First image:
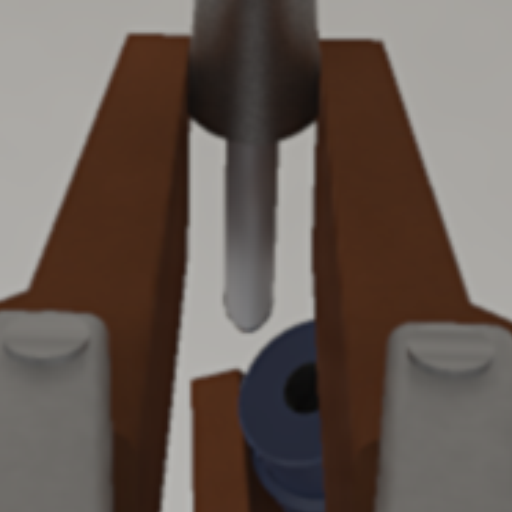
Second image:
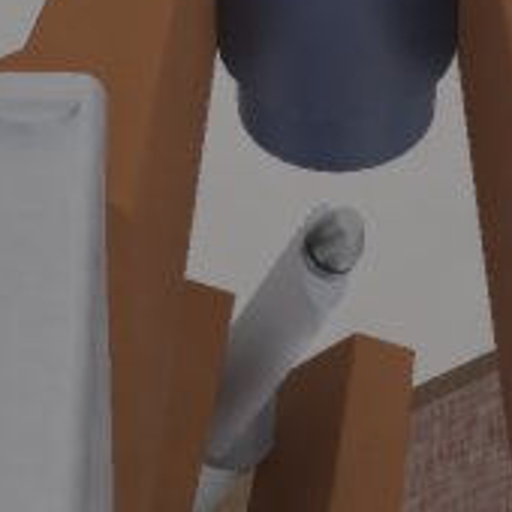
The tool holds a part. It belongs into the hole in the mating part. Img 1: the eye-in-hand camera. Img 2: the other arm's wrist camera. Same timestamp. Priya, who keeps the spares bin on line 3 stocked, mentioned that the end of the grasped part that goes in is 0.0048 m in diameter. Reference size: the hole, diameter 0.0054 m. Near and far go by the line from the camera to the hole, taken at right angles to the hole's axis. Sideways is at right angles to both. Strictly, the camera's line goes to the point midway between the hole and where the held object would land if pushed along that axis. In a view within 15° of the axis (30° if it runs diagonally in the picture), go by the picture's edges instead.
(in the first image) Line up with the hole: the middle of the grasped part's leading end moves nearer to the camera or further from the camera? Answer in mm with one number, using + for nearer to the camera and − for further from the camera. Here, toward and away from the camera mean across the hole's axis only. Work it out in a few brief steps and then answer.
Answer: The first image: tip at (248, 322), hole at (309, 387)
The second image: tip at (350, 220), hole at (336, 103)
Let g be the gap along the axis, d the offset away from the first image's camera, and s the offset to the right in the first image
s ≈ -1.0 mm
In the first image it looks 8.1 mm out along the axis: 0.6 g + 0.8 d = 8.1
In the second image it looks 9.3 mm out along the axis: 0.75 g - 0.57 d - 0.34 s = 9.3
Solving: g = 12.5 mm, d = 0.7 mm
Answer: 0.7
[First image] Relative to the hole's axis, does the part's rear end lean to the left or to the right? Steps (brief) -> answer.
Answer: Tip at (248, 322)
30 mm back along its center line: (253, 82)
If it were straight, that would be at (106, 134)
The difference has a component of 148.5 px to the right
At about 11.88 px/mm, that's 148.5 / 11.88 = 12.5 mm
Its rear end leans asin(12.5 / 30) = 25° that way, so its tip points to the left
Answer: Right
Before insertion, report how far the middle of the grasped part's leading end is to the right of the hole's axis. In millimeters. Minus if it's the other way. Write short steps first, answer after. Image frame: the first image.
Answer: Tip at (248, 322), hole at (309, 387)
Gap along the axis ≈ 12.6 mm
Pushed straight in, it lands at (298, 389)
Its miss has a component of 9.9 px to the left
Scale that way ≈ 10.16 px/mm
Offset = 9.9 / 10.16 = 1.0 mm
Answer: -1.0
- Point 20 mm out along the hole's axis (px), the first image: (228, 278)
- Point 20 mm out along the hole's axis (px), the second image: (335, 287)
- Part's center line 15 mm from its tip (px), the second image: (278, 320)
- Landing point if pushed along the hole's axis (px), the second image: (351, 102)
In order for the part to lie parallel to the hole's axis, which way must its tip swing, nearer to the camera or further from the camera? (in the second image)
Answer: Further
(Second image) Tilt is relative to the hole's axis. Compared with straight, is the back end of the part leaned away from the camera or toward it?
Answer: Away from the camera
